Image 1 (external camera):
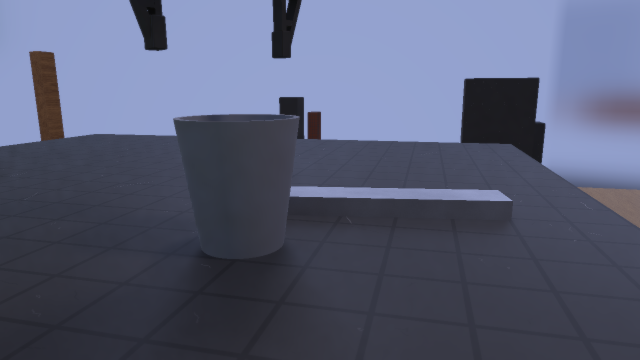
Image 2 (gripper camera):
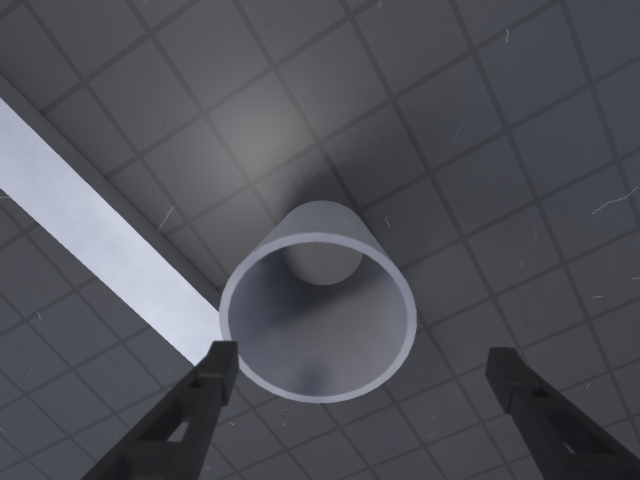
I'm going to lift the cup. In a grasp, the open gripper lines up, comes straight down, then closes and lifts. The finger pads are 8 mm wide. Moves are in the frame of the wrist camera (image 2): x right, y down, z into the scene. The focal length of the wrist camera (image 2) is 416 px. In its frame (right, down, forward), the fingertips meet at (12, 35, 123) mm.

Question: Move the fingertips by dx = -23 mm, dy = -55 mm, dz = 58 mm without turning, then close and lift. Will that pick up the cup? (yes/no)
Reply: no

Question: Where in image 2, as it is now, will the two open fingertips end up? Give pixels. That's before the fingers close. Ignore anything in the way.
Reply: (212, 193) and (379, 196)

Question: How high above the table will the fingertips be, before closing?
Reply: 45 mm
